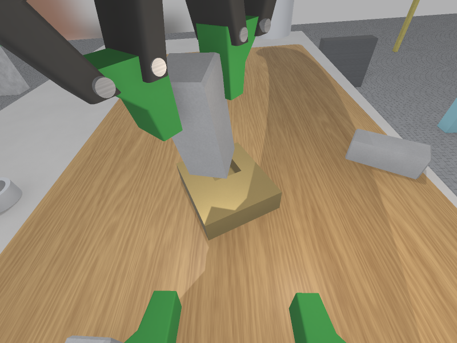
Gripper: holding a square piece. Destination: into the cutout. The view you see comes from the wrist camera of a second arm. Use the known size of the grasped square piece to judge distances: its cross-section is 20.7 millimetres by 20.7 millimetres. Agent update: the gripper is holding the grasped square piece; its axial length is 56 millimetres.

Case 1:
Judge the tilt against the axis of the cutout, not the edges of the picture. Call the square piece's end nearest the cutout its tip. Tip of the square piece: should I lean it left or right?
Left.

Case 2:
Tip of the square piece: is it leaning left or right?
Right.

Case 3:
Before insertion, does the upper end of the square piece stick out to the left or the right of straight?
left

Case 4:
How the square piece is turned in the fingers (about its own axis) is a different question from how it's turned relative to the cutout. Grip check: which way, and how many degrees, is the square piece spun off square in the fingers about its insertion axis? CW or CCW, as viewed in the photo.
CCW 27.2°

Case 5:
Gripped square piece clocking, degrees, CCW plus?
+27.2°

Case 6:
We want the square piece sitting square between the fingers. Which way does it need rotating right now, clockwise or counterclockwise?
It needs rotating clockwise, by 27.2°.

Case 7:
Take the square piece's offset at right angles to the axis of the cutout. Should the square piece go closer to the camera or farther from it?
Farther

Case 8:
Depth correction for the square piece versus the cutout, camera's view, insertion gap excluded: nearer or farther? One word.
farther

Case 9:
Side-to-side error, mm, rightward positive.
-5.6 mm

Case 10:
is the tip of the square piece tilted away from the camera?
yes

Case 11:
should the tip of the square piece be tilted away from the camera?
no

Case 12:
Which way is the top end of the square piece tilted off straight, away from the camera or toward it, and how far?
Toward the camera, 10.4 degrees
